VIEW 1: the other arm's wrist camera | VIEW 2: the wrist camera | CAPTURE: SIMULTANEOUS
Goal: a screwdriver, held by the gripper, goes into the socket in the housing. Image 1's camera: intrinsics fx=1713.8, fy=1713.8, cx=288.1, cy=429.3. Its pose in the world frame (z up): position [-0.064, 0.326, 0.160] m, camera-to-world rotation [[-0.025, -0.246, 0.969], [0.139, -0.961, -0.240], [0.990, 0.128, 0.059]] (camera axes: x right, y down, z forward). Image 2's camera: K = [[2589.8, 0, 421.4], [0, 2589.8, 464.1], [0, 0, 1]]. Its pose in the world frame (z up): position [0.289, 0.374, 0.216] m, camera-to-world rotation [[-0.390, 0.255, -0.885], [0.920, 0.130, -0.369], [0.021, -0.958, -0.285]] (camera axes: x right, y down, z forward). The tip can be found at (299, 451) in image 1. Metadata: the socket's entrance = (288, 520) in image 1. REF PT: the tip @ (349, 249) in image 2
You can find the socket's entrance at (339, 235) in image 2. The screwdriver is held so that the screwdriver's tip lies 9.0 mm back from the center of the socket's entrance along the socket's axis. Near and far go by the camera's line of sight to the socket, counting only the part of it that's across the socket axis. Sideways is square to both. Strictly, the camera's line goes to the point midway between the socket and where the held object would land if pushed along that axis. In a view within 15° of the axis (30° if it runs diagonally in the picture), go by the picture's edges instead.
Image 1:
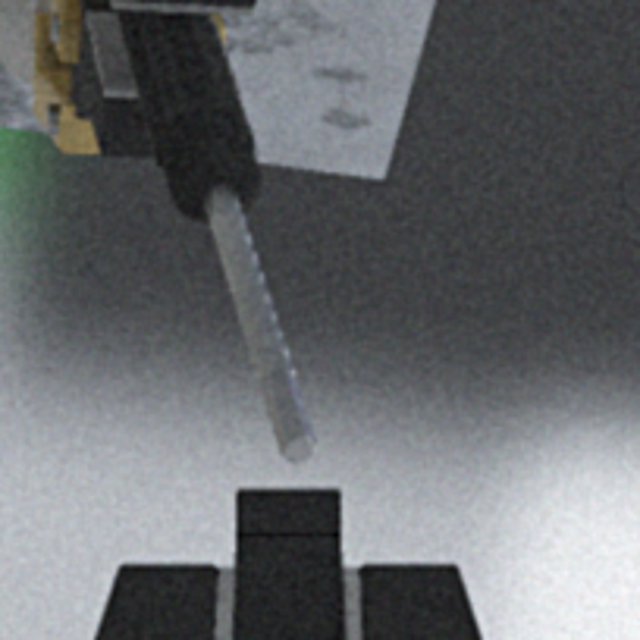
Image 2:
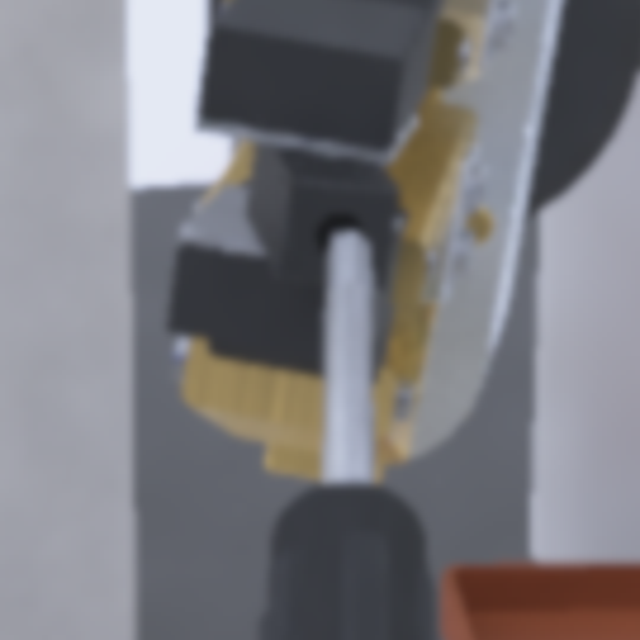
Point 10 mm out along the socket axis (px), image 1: (288, 438)
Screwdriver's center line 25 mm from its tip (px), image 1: (251, 298)
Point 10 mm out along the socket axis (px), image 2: (357, 265)
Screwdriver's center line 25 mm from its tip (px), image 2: (348, 390)
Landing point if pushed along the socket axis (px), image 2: (332, 222)
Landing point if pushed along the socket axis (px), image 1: (300, 525)
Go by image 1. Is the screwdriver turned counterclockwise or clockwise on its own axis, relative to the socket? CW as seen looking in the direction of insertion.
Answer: Counterclockwise
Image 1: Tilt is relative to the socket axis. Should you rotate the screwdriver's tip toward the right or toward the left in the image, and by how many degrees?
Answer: Toward the left, 11°
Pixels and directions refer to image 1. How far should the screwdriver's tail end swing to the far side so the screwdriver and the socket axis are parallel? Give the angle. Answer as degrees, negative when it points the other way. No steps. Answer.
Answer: -7
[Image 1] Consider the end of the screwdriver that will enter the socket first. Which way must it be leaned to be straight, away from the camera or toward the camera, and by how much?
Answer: Away from the camera, 7°
